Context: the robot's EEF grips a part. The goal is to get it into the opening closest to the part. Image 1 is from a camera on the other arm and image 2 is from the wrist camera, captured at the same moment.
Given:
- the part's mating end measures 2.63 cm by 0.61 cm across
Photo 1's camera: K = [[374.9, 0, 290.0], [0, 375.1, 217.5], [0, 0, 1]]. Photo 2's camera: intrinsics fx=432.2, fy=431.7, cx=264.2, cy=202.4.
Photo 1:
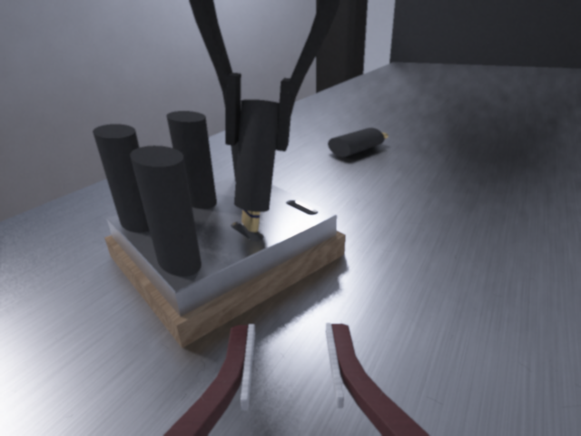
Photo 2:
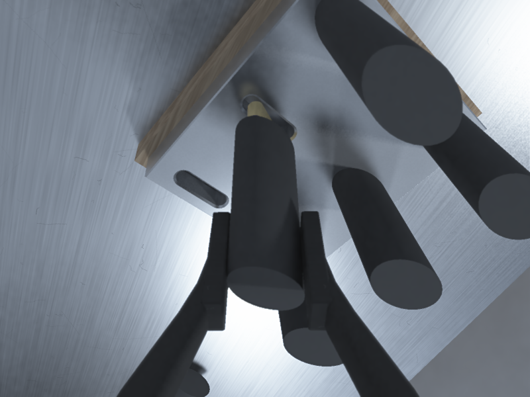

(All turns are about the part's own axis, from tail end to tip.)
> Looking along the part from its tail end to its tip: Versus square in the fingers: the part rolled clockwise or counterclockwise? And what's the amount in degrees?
23° counterclockwise
